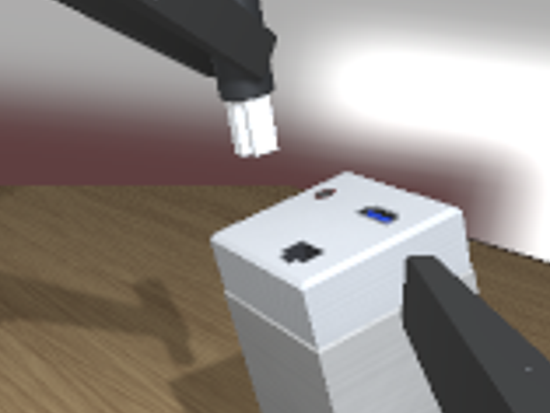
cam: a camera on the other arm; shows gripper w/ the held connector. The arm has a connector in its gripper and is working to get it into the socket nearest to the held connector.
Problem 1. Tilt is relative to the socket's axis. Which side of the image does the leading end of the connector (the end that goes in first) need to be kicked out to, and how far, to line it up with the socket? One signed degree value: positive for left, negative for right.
-4°
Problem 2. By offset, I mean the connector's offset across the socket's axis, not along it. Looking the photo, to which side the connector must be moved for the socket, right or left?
Right
